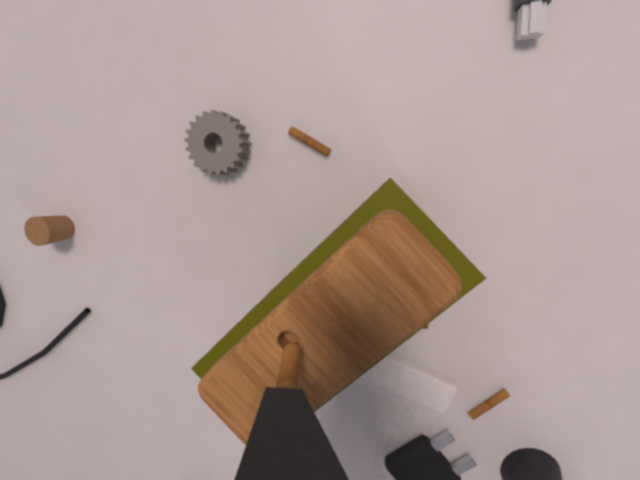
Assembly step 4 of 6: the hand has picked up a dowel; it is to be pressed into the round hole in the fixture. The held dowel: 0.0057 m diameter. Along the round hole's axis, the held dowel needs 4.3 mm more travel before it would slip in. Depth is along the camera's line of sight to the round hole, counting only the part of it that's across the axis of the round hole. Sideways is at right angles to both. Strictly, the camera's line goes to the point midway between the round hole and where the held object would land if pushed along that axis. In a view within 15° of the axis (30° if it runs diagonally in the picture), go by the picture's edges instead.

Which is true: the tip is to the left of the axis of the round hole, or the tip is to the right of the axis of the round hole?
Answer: right
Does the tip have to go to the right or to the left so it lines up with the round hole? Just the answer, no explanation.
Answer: left
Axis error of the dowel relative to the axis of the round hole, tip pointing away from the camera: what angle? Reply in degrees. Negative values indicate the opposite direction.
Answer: -10
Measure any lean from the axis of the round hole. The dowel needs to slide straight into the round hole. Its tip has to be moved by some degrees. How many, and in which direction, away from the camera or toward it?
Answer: 10 degrees, away from the camera.
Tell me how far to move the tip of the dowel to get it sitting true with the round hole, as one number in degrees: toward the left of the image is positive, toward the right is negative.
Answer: -14°
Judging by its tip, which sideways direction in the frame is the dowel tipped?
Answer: Left
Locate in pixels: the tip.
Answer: x=292, y=350
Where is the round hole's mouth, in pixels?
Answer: x=287, y=342
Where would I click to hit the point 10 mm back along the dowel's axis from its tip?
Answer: x=288, y=375
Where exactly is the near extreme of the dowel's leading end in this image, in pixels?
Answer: x=296, y=344
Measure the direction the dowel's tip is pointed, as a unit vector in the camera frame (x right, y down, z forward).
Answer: [0.04, -0.43, 0.90]
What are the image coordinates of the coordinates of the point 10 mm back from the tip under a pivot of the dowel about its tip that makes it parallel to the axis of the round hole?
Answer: x=283, y=367
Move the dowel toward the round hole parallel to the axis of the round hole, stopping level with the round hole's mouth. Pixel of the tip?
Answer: x=295, y=344
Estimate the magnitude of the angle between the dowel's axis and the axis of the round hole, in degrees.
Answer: 17
